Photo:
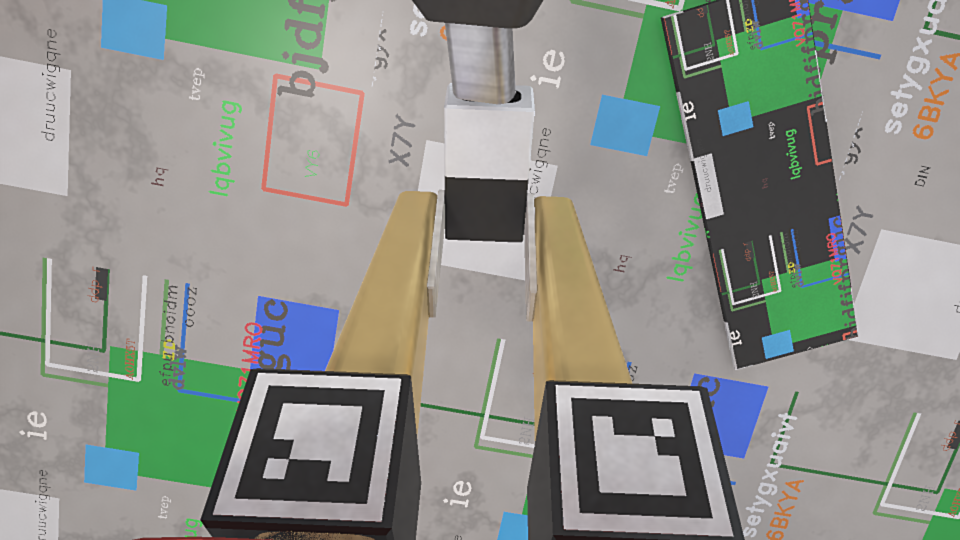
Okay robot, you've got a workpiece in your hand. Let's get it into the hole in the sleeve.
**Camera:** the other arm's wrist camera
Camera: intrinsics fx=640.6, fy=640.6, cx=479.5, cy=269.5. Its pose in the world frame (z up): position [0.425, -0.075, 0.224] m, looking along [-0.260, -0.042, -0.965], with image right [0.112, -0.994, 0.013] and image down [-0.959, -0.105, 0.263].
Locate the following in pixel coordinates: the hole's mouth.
x=489, y=95

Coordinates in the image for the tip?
x=484, y=95

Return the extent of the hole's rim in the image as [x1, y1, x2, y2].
[458, 87, 521, 102]

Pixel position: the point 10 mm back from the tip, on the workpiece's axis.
x=478, y=24

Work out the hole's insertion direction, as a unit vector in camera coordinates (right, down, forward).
[-0.03, 0.78, 0.63]

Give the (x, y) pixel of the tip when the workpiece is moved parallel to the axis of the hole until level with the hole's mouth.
x=483, y=109

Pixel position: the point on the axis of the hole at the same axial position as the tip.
x=490, y=81

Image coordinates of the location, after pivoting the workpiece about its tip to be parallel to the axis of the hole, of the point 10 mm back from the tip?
x=486, y=23

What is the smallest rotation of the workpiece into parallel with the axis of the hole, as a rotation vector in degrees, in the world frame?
[2, 2, -6]

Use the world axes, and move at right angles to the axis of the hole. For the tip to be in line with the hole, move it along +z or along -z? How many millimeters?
-z, 5 mm

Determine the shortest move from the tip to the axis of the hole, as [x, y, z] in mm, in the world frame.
[2.1, -0.8, -4.6]

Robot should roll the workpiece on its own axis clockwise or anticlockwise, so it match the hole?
anticlockwise

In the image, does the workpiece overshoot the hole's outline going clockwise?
Yes.

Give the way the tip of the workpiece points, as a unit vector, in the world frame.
[-0.88, -0.19, -0.43]

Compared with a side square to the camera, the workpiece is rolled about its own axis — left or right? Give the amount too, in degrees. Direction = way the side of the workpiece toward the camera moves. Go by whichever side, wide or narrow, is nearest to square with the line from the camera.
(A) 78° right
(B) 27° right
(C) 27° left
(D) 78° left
C

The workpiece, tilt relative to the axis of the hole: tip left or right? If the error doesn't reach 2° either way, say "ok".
right

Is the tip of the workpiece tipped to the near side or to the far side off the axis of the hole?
far side

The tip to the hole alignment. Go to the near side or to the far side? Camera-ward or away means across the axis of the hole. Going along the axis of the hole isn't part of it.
far side
